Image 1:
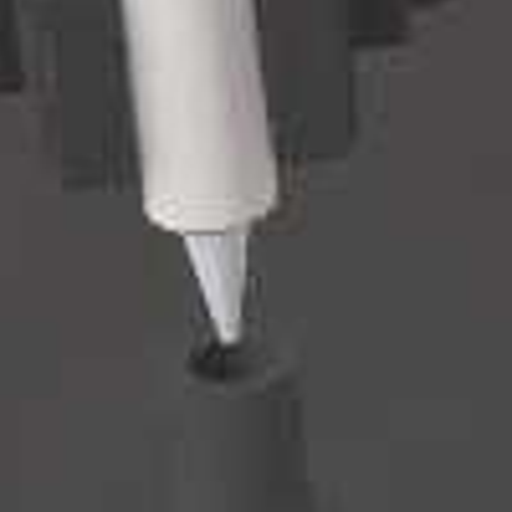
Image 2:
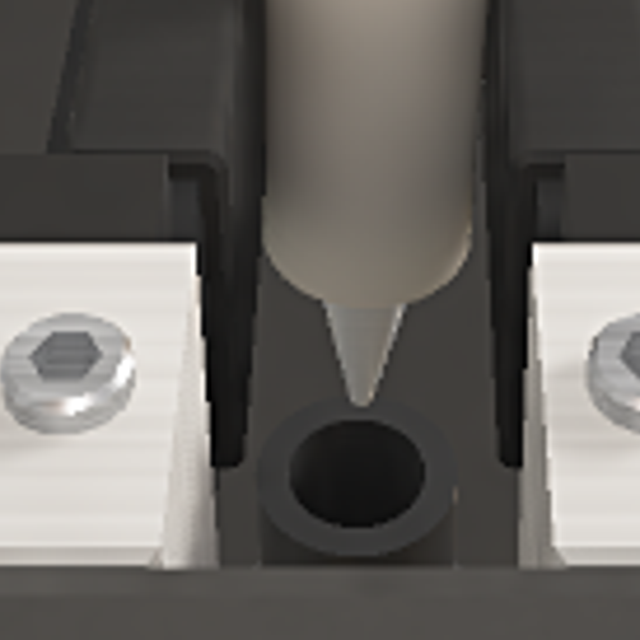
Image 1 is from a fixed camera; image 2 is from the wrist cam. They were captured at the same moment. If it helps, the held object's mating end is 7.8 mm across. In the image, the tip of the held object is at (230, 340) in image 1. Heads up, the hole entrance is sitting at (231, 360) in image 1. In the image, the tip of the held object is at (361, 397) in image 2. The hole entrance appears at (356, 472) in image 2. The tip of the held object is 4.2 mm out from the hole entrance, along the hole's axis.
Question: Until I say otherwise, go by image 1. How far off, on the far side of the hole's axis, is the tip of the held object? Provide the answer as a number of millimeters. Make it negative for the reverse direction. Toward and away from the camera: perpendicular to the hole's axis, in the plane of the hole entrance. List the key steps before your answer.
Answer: Image 1: tip at (230, 340), hole at (231, 360)
Image 2: tip at (361, 397), hole at (356, 472)
Let g be the gap along the axis, d the offset away from image 1's camera, and s the offset to the right in image 1
s ≈ 0.1 mm
In image 1 it looks 2.1 mm out along the axis: 0.87 g + 0.49 d = 2.1
In image 2 it looks 5.1 mm out along the axis: 0.64 g - 0.76 d + 0.08 s = 5.1
Solving: g = 4.2 mm, d = -3.2 mm
Answer: -3.2
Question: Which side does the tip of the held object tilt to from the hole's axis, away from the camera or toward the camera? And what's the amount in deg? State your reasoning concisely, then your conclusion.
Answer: Tip at (230, 340)
30 mm back along its center line: (196, 85)
If it were straight, that would be at (203, 88)
The difference has a component of 3.7 px away from the camera
At about 4.12 px/mm, that's 3.7 / 4.12 = 0.9 mm
Its upper end leans asin(0.9 / 30) = 2° that way, so its tip points toward the camera
Answer: Toward, 2°
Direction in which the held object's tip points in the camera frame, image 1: [0.05, 0.90, 0.43]
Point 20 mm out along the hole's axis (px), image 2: (358, 266)
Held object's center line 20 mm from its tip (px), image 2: (368, 192)
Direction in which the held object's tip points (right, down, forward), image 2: [-0.04, 0.81, 0.58]
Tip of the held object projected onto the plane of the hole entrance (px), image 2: (360, 437)
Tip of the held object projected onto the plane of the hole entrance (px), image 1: (233, 374)
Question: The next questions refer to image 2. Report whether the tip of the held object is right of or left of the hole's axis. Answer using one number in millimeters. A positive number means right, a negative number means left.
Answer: 0.3
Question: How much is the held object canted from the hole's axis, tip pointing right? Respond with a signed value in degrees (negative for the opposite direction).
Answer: -1
